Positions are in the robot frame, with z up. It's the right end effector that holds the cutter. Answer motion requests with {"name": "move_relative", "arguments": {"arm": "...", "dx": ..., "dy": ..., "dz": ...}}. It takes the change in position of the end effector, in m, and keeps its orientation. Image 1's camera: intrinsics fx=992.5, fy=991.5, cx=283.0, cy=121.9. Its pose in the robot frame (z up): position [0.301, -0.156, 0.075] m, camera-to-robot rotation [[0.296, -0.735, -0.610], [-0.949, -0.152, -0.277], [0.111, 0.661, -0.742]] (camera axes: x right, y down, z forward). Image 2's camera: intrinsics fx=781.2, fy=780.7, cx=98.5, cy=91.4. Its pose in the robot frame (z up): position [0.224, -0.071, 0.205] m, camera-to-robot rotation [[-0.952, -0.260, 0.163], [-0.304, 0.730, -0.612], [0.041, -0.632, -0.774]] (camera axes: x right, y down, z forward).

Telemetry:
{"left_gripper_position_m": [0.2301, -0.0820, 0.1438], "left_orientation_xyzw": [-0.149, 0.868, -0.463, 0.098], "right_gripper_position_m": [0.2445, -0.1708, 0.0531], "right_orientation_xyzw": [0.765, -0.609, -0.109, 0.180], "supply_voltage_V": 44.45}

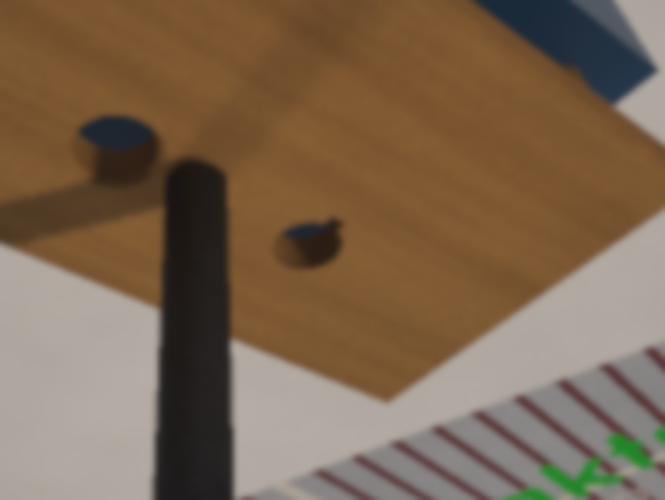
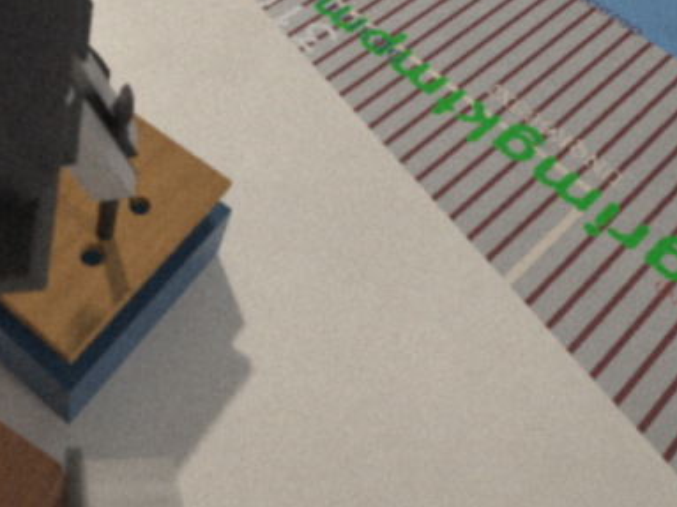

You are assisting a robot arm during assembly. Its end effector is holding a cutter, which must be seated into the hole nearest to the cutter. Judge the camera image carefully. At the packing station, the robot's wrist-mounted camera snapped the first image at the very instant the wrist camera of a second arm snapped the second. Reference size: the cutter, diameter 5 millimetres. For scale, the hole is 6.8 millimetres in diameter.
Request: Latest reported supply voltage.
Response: 44.45 V
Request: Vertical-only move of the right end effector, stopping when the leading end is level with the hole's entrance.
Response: {"name": "move_relative", "arguments": {"arm": "right", "dx": 0.0000, "dy": 0.0000, "dz": -0.0003}}
